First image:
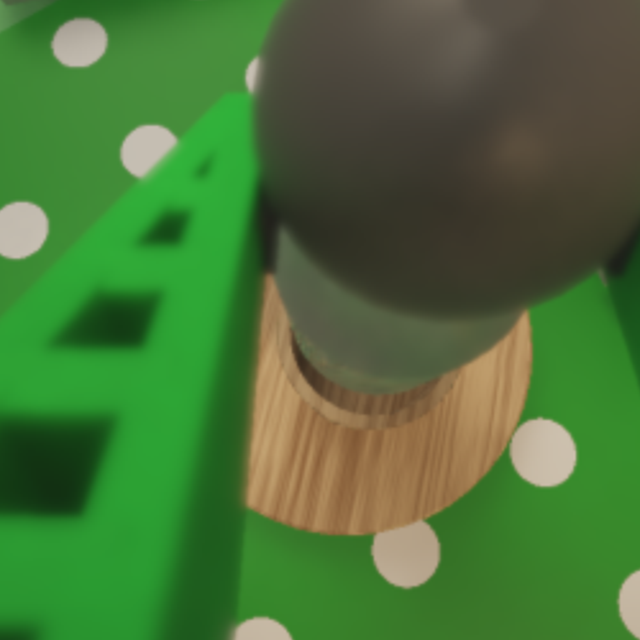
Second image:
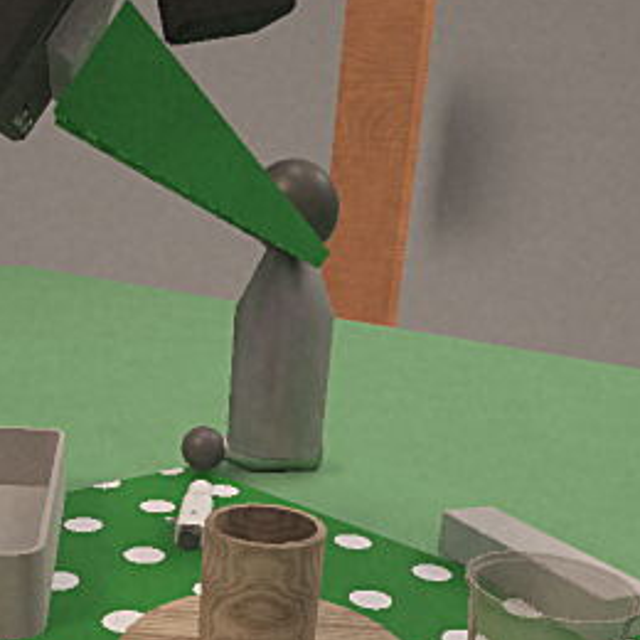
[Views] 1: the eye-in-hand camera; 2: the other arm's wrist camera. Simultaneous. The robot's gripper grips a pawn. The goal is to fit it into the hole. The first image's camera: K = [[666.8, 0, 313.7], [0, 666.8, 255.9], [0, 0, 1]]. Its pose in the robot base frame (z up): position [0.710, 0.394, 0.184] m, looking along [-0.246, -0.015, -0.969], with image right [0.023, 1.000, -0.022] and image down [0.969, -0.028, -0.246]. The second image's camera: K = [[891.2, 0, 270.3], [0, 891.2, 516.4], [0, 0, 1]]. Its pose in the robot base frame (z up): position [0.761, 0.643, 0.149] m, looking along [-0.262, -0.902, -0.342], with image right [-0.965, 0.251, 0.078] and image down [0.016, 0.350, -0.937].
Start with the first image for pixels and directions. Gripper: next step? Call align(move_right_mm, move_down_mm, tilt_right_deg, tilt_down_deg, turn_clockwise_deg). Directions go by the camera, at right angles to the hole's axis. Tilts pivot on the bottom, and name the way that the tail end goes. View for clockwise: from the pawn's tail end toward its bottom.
align(0.6, 0.8, 0, 0, 0)
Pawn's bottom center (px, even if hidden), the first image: (377, 305)
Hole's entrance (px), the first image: (371, 331)
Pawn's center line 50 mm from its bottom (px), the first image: (418, 203)
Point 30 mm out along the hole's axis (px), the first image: (384, 303)
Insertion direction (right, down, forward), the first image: [0.02, 0.25, 0.97]
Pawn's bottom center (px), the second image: (273, 447)
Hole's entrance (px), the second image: (265, 524)
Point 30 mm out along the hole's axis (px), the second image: (273, 426)
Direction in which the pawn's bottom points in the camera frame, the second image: [-0.08, 0.94, 0.34]
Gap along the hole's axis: 23.6 mm
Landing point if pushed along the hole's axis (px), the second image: (267, 523)
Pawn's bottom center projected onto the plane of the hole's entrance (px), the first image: (368, 327)
